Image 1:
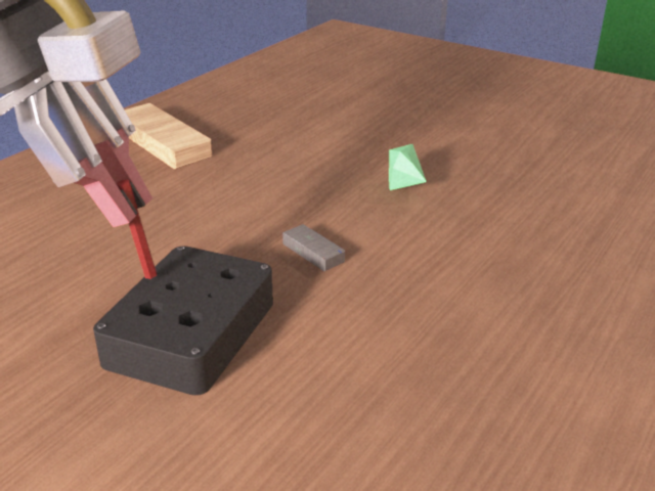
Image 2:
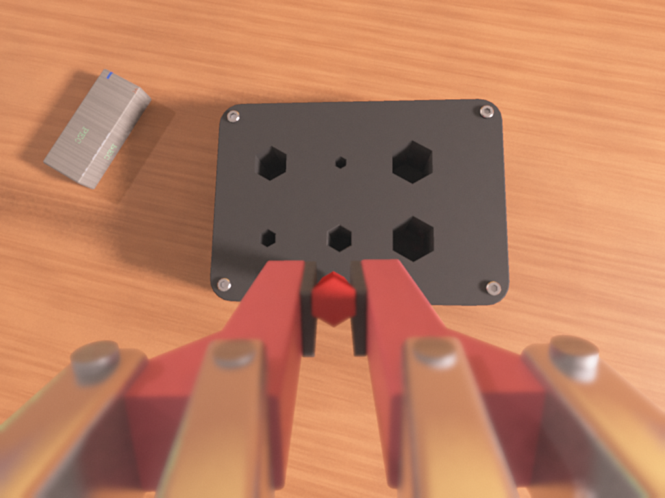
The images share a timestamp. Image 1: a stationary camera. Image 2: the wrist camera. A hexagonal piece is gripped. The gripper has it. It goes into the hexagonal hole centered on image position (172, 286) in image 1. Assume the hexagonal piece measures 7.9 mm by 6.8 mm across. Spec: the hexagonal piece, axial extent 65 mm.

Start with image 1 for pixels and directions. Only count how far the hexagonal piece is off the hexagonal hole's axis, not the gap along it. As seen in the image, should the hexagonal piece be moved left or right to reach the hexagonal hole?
Right
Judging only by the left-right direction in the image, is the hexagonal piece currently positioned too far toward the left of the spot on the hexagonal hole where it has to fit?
Yes
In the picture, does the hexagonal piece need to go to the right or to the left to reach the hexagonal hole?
It needs to go to the right.
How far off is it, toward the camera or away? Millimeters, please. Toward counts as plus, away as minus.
-10.0 mm
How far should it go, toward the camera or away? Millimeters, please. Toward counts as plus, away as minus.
+10.0 mm
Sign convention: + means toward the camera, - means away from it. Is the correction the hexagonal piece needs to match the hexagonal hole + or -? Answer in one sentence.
The correction is +.
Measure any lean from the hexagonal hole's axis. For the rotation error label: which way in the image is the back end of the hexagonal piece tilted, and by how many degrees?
Left, 7°
